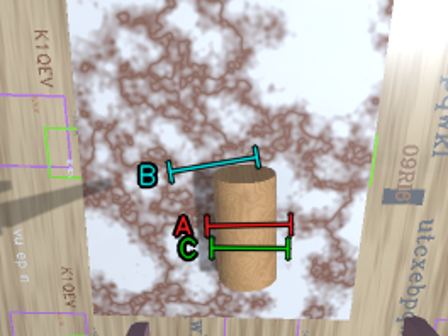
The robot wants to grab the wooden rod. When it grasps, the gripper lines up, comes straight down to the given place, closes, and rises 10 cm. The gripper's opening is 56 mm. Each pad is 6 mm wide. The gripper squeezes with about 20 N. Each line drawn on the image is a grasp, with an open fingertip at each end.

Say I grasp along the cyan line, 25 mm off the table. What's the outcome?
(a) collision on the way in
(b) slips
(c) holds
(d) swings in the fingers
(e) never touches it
e
